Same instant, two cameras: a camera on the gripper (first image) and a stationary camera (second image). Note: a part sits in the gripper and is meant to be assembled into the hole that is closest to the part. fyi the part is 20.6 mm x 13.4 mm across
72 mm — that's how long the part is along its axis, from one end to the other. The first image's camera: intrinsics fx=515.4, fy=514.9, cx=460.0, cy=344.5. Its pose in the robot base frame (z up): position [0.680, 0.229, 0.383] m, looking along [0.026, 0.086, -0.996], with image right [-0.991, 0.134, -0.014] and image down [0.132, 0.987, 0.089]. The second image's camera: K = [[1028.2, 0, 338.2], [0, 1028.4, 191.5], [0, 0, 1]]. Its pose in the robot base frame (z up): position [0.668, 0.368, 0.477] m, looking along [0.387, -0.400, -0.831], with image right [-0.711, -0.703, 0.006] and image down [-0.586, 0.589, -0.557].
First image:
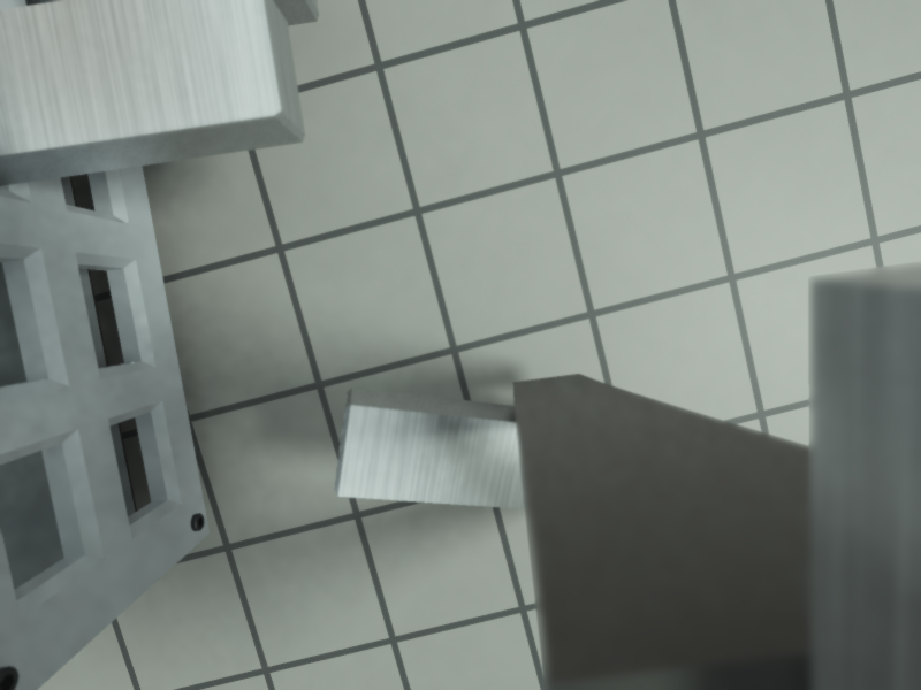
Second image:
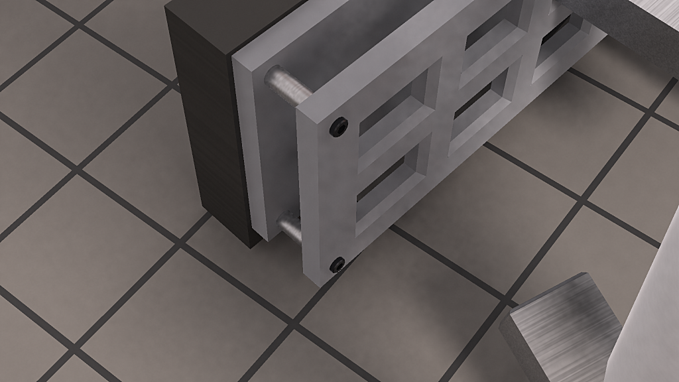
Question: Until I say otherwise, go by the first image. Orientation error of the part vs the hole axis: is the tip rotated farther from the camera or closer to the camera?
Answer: Closer

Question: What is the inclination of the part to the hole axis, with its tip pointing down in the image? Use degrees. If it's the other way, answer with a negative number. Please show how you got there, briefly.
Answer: Tip at (341, 439)
30 mm back along its center line: (470, 451)
If it were straight, that would be at (474, 422)
The difference has a component of 29.2 px down in the image
At about 4.43 px/mm, that's 29.2 / 4.43 = 6.6 mm
Its tail end leans asin(6.6 / 30) = 13° that way, so its tip points up in the image
So: -13

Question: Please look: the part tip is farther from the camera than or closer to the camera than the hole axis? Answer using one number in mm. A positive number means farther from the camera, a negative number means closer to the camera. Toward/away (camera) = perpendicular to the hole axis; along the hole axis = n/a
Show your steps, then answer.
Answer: The first image: tip at (341, 439), hole at (148, 464)
The second image: tip at (540, 297), hole at (393, 185)
Let g be the gap along the axis, d the offset away from the first image's camera, and s the offset downward in the first image
s ≈ -0.2 mm
In the first image it looks 36.9 mm out along the axis: 0.83 g + 0.55 d = 36.9
In the second image it looks -0.9 mm across the axis (down is positive): 0.67 d + 0.75 s = -0.9
Solving: g = 45.2 mm, d = -1.1 mm
So: -1.1

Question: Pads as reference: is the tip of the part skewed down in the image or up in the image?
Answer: Up

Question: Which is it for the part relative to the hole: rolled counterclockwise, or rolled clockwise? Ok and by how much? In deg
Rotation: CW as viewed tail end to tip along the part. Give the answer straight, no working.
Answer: Counterclockwise, 6 degrees

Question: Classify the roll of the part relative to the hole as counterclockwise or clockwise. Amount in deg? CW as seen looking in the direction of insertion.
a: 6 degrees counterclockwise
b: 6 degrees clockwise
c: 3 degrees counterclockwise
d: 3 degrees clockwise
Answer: a
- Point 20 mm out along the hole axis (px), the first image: (234, 453)
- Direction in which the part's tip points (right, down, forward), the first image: [-0.97, -0.13, -0.21]
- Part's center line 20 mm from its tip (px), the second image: (588, 375)
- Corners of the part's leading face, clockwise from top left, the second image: (510, 309), (581, 272), (568, 286), (500, 322)
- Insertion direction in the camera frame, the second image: [-0.71, -0.59, 0.39]
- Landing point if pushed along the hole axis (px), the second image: (394, 181)
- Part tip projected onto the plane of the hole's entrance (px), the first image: (144, 464)
